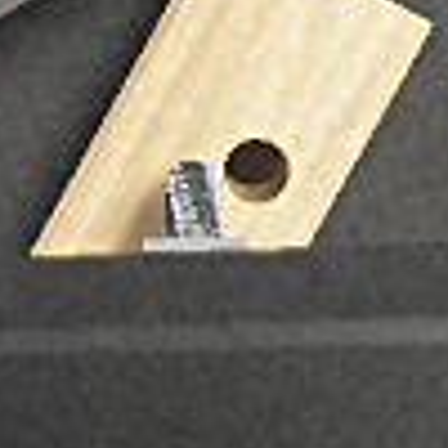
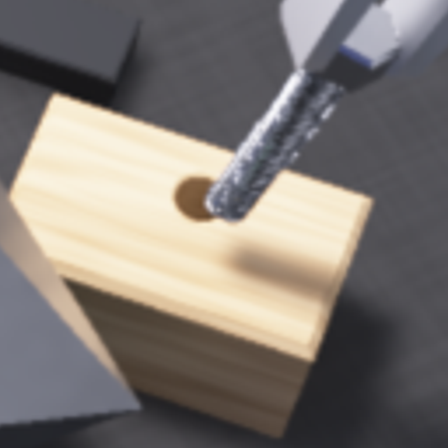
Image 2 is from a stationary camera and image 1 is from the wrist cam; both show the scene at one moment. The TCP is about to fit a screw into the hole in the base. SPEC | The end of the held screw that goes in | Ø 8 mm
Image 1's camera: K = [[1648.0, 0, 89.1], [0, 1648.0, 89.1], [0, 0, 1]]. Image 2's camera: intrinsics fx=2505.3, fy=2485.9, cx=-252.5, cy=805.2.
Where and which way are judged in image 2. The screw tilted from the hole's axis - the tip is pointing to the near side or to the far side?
near side
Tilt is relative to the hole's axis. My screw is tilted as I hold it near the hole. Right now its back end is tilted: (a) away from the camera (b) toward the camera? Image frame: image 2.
a
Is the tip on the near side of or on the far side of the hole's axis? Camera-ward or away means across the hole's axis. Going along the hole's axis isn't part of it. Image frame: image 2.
near side
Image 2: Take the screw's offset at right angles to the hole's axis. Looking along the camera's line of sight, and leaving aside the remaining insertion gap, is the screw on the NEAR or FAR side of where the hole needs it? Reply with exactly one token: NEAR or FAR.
NEAR
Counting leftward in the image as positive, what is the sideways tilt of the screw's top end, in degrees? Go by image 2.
-15°
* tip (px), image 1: (193, 183)
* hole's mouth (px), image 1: (256, 171)
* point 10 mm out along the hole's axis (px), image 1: (258, 178)
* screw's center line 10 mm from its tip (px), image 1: (194, 212)
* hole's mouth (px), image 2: (201, 197)
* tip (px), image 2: (226, 205)
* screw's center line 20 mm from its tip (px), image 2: (283, 129)
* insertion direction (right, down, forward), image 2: [0.00, 0.36, 0.93]
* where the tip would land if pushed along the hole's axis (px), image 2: (215, 241)
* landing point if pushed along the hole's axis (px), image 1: (193, 176)
